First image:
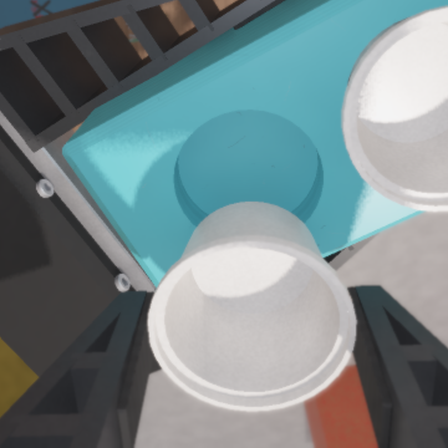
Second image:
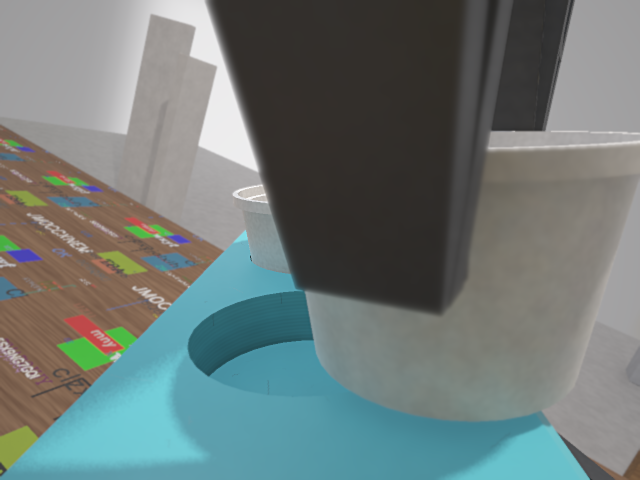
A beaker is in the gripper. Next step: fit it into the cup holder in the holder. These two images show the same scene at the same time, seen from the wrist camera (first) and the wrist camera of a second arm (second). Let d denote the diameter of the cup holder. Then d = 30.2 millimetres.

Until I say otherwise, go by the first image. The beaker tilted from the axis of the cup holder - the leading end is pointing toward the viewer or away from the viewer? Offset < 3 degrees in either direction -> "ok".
ok
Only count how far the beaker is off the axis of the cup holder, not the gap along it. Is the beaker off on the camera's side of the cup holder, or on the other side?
the other side
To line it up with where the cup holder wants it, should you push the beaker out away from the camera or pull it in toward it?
Pull in
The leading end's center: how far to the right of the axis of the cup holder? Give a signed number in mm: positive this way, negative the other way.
0.1
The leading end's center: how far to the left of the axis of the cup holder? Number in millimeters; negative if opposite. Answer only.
-0.1
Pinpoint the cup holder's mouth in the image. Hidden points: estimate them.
(248, 181)
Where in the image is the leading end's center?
(251, 260)
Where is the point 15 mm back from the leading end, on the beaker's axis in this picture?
(251, 305)
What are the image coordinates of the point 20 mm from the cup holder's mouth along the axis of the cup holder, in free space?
(250, 231)
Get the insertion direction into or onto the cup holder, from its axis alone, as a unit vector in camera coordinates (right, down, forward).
[0.01, -0.36, 0.93]
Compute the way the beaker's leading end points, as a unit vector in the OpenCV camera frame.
[0.03, -0.36, 0.93]
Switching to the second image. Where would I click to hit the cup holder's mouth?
(306, 330)
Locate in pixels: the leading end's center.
(437, 341)
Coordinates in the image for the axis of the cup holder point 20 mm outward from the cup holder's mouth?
(302, 177)
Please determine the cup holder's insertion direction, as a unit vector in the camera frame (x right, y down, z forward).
[0.02, 0.97, 0.24]
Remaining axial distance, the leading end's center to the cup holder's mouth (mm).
2.2 mm
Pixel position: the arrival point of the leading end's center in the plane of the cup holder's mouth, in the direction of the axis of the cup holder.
(436, 359)
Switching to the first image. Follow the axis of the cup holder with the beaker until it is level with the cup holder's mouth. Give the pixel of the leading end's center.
(251, 254)
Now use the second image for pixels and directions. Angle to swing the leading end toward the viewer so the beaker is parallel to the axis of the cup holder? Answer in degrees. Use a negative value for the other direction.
1.2
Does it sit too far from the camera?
No.
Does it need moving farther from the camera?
Yes.
